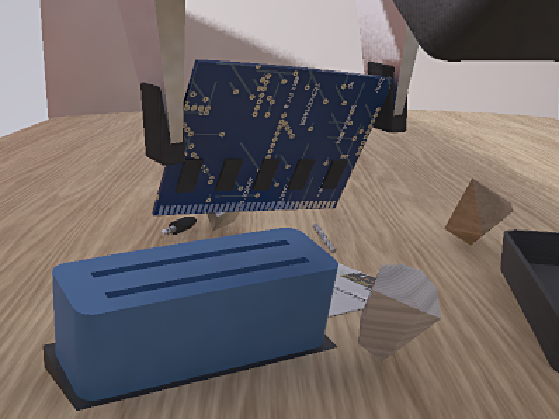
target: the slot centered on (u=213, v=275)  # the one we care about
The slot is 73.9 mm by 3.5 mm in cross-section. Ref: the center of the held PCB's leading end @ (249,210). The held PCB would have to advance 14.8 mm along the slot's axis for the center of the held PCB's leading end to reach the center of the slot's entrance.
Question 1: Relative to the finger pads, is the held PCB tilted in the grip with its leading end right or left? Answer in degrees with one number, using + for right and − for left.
-9

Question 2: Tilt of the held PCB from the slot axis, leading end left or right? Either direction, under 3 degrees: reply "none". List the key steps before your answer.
Leading end at (249,210)
50 mm back along its center line: (297,83)
If it were straight, that would be at (265,68)
The difference has a component of 32.7 px right
At about 3.25 px/mm, that's 32.7 / 3.25 = 10.1 mm
Its back end leans asin(10.1 / 50) = 12° that way, so its leading end points left
Final answer: left

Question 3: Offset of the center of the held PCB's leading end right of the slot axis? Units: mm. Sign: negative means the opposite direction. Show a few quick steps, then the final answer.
Leading end at (249,210), slot at (213,275)
Gap along the axis ≈ 14.8 mm
Pushed straight in, it lands at (245,248)
Its miss has a component of 28.6 px right
Scale that way ≈ 2.96 px/mm
Offset = 28.6 / 2.96 = 9.7 mm
Final answer: 9.7

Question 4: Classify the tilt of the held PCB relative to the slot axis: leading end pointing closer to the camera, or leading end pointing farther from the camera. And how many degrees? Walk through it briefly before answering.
If it were straight, the held PCB would be seen about 66° from end-on
It's seen about 57° from end-on
Its back end leans 66 - 57 = 9° closer to the camera, so its leading end points farther from the camera
Final answer: farther, 9 degrees

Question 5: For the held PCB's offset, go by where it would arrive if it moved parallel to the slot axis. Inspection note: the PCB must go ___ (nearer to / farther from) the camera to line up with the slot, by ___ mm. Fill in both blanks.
Nearer to, 21.7 mm

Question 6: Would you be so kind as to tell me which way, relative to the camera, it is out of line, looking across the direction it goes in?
Away from the camera

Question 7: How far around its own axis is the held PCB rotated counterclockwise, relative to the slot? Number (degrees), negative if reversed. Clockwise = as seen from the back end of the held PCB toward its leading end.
-1

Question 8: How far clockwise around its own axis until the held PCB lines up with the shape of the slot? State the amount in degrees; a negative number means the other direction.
-1
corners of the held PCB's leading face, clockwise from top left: (156,213), (329,206), (331,209), (157,216)
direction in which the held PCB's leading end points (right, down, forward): [-0.25, 0.65, 0.72]
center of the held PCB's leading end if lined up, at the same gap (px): (217,235)
